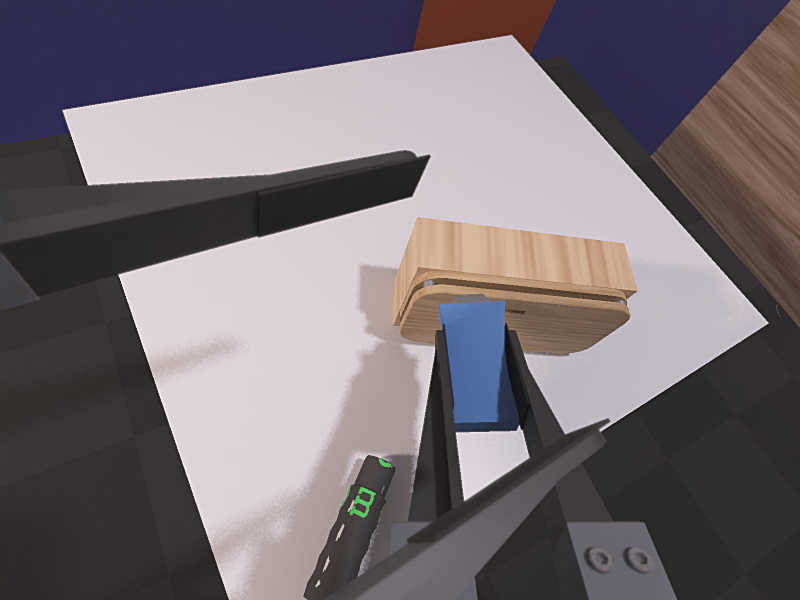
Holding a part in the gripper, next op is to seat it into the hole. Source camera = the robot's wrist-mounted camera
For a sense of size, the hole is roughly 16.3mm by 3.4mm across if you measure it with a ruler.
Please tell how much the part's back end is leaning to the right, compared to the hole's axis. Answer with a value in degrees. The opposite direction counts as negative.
1
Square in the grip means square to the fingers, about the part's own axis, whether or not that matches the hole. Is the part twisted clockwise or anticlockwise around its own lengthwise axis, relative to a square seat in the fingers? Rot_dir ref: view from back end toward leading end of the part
Anticlockwise
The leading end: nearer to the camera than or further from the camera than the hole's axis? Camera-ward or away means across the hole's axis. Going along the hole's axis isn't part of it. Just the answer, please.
Nearer
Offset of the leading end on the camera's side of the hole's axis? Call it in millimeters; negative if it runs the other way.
25
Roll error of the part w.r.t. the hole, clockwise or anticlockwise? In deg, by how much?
Anticlockwise, 17°
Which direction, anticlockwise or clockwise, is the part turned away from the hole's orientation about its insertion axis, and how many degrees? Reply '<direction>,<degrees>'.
anticlockwise,17
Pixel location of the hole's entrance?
(505, 311)
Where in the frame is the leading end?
(469, 295)
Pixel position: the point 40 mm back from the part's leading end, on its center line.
(479, 402)
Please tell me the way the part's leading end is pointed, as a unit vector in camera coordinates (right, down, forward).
[0.00, -0.87, 0.49]
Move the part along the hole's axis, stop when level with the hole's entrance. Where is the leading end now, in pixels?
(468, 283)
